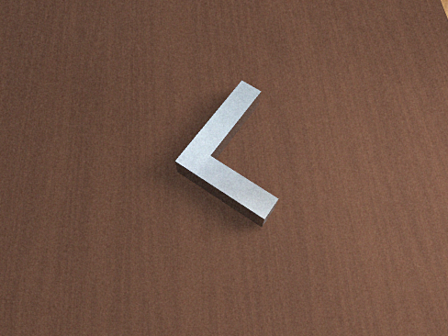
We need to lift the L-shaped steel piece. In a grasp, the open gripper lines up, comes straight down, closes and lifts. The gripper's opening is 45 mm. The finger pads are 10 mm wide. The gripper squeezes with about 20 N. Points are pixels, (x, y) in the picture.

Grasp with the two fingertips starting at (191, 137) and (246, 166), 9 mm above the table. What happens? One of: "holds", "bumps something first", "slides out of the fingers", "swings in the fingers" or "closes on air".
holds
